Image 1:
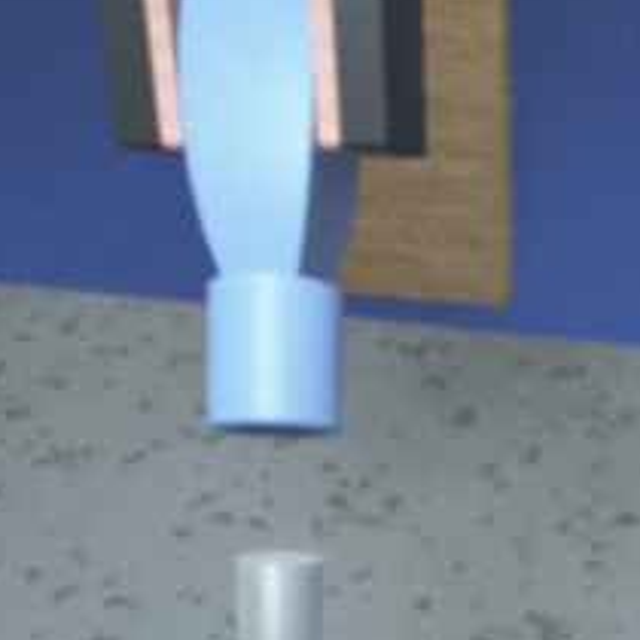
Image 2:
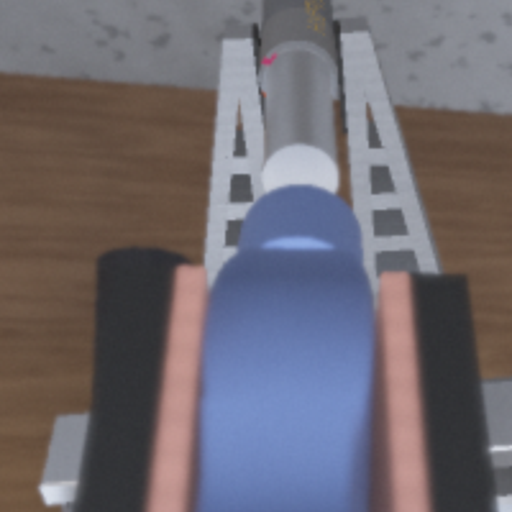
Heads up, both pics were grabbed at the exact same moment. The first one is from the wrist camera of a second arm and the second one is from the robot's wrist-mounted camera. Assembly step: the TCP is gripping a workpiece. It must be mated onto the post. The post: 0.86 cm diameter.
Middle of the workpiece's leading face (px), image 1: [276, 431]
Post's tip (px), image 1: [278, 558]
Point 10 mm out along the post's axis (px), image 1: [276, 458]
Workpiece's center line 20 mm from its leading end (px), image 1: [276, 223]
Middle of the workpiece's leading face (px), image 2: [301, 240]
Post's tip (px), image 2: [300, 179]
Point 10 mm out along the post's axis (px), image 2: [301, 226]
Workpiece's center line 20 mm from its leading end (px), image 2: [296, 335]
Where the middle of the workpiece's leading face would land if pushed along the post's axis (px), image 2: [300, 179]
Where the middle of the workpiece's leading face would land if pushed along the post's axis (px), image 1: [278, 558]
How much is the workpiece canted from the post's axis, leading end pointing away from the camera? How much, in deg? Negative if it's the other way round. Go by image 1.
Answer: -9.1
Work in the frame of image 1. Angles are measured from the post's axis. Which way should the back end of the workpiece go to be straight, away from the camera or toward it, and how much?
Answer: Toward the camera, 9.1 degrees.
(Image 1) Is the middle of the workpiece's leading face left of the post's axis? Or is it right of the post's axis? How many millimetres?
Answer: 0 mm
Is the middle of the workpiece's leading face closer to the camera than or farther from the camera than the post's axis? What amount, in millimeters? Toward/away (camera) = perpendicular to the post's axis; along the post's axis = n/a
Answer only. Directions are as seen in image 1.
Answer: 0 mm
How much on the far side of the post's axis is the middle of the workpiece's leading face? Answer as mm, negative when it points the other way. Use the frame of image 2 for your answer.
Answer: 0
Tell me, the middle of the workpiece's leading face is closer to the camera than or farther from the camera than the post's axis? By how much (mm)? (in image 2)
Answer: 0 mm
